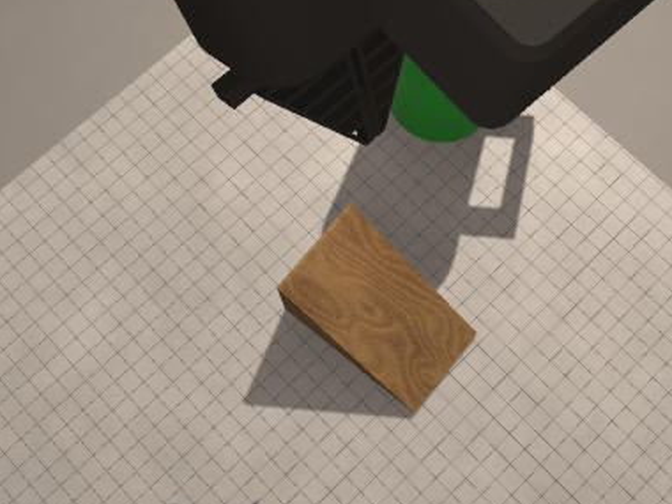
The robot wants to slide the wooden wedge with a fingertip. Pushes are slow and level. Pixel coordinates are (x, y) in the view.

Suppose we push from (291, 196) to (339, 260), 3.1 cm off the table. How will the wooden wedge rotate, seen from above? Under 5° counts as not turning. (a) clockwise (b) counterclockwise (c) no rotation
c
